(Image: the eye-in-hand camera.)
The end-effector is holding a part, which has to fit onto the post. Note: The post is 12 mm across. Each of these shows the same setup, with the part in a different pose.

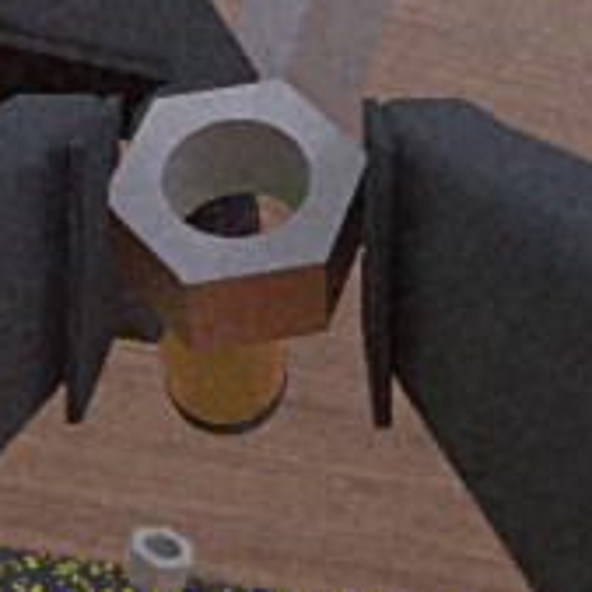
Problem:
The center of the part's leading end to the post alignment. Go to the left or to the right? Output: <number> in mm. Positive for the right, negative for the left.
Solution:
-3.3

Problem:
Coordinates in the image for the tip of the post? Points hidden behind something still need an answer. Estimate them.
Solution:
(189, 138)

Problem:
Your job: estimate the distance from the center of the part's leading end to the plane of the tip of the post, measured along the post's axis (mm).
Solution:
4.0

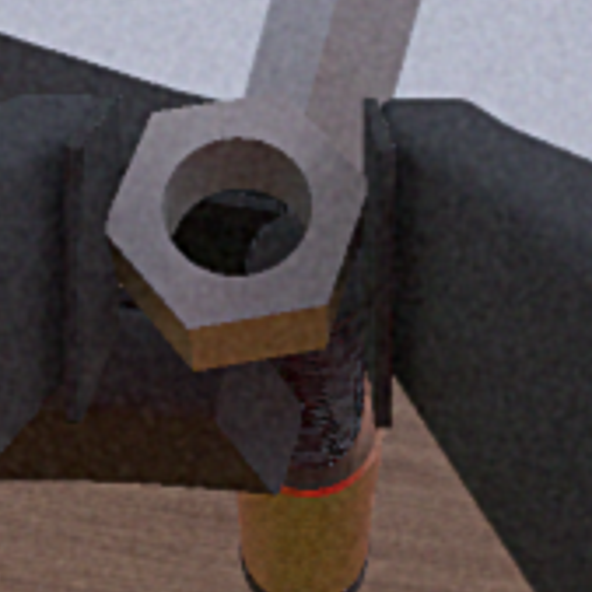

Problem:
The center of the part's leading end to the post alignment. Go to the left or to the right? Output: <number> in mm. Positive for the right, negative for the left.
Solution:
6.1

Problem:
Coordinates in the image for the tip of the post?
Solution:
(310, 269)

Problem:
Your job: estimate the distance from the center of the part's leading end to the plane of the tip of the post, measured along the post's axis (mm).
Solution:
4.8

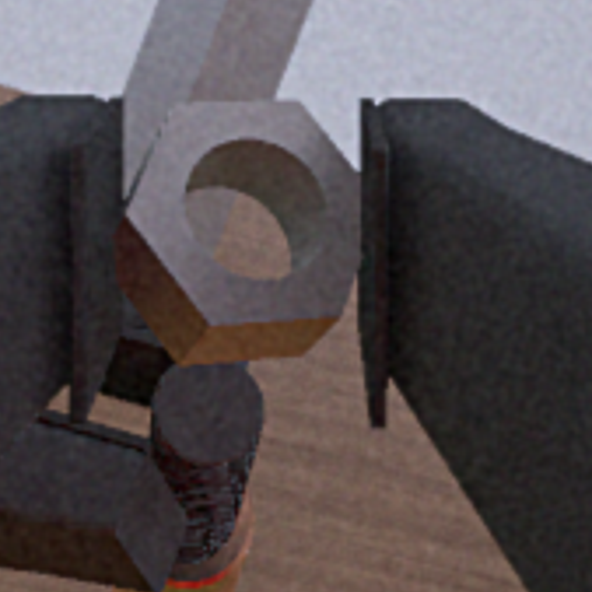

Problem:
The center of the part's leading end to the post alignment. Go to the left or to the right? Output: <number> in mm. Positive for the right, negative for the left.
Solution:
1.5

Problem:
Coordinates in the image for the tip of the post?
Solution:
(209, 408)

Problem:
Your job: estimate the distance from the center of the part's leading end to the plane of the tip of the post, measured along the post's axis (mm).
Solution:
36.7
